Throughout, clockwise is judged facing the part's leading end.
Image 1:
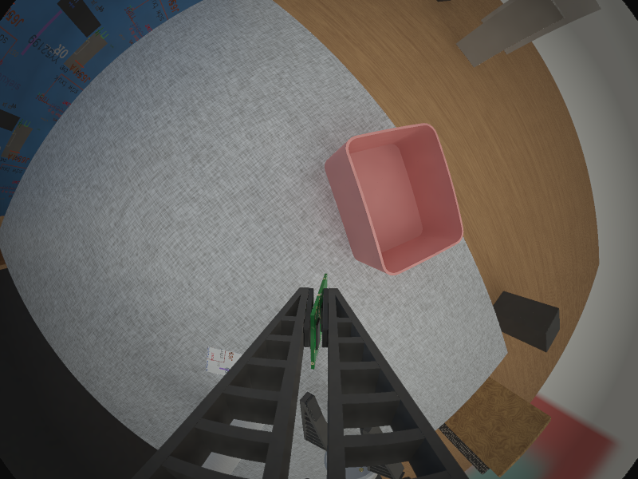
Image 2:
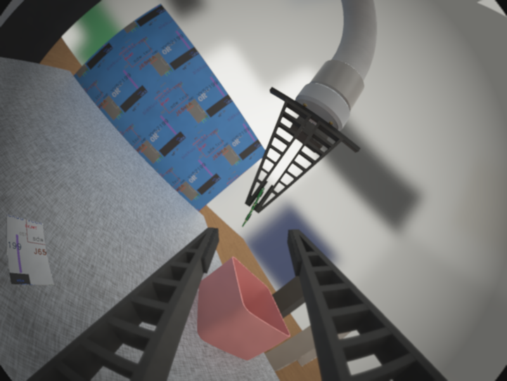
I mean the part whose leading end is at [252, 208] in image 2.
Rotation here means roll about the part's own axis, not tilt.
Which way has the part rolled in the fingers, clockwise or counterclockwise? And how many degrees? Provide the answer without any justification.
7° counterclockwise

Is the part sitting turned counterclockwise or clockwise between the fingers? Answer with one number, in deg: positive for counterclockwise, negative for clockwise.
7

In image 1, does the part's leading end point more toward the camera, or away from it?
away
